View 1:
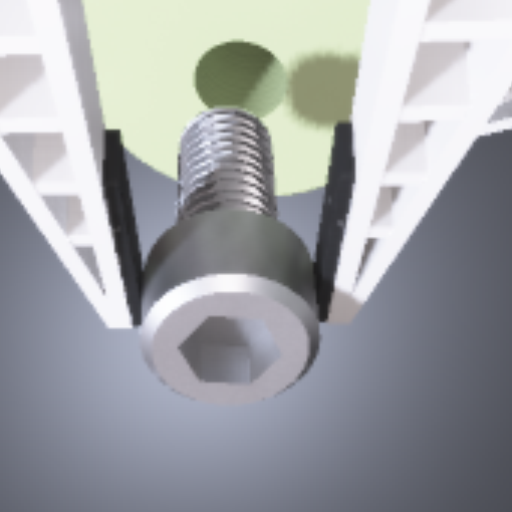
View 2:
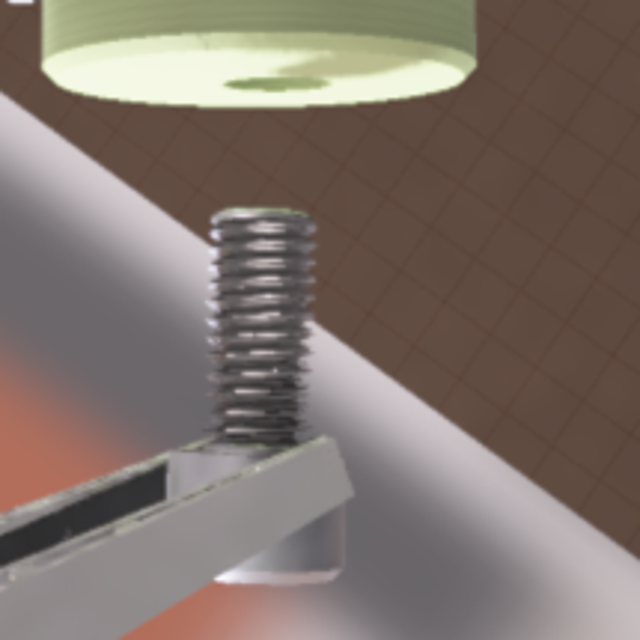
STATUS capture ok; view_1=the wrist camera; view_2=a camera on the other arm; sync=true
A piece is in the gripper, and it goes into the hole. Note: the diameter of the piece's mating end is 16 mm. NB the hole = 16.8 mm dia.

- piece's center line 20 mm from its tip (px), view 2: (259, 355)
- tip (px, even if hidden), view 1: (225, 145)
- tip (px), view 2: (263, 217)
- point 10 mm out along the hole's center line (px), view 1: (233, 118)
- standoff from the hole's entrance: 20 mm
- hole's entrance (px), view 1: (240, 82)
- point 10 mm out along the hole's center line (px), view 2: (277, 150)
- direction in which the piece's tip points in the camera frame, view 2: [0.05, -0.96, 0.28]
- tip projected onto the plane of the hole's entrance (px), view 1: (239, 71)
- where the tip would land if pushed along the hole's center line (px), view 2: (263, 83)
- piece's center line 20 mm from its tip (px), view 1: (227, 220)
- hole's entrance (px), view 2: (277, 84)
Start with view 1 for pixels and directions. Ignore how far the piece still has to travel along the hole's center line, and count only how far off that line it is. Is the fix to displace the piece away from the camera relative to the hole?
Yes
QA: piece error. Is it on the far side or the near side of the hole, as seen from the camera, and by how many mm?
Near side, 2 mm
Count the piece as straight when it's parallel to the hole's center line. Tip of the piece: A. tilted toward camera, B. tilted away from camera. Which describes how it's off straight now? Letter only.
B
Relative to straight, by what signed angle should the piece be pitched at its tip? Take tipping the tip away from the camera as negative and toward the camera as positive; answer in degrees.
+7°
